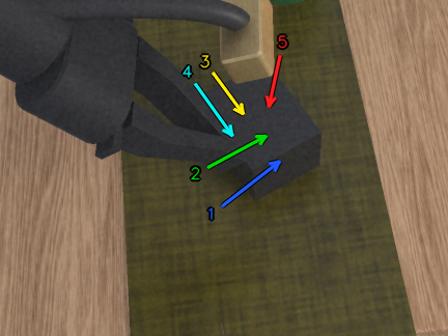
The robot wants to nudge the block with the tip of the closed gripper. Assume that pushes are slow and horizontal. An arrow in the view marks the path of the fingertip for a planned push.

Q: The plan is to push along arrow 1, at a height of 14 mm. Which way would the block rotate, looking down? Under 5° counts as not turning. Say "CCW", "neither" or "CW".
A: CCW
